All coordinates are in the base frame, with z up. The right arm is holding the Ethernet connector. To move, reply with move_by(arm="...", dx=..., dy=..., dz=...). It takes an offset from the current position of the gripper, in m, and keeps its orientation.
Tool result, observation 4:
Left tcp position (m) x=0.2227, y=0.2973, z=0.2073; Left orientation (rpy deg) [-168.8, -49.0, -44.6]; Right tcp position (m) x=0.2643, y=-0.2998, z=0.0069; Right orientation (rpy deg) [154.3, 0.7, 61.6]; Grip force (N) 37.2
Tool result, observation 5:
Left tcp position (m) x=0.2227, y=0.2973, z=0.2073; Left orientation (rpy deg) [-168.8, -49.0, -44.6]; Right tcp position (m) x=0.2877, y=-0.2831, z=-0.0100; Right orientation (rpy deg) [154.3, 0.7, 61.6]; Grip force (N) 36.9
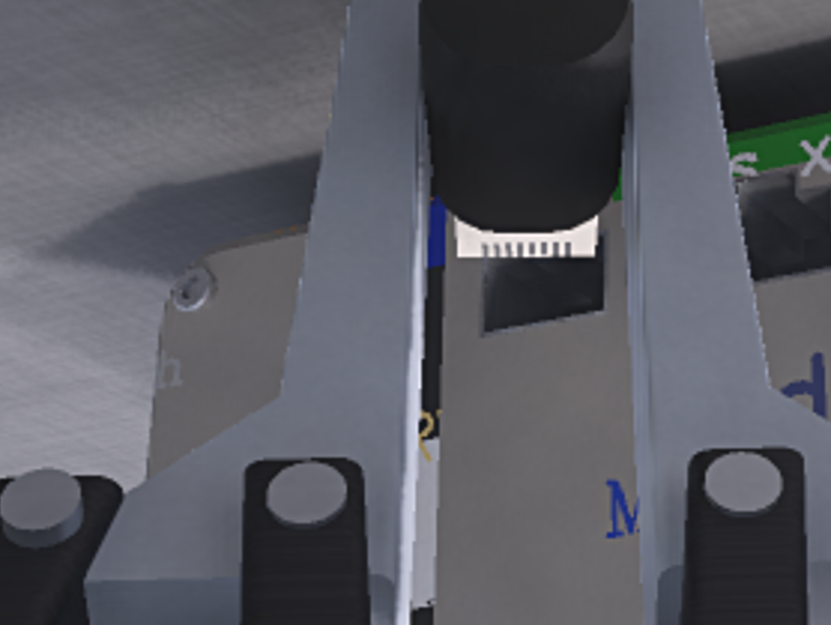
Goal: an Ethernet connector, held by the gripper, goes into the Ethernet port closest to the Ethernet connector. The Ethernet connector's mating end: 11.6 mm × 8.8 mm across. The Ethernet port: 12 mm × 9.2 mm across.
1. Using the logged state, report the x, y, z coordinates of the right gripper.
x=0.2877, y=-0.2831, z=-0.0100
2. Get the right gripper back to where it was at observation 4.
move_by(arm="right", dx=-0.0234, dy=-0.0167, dz=0.0169)
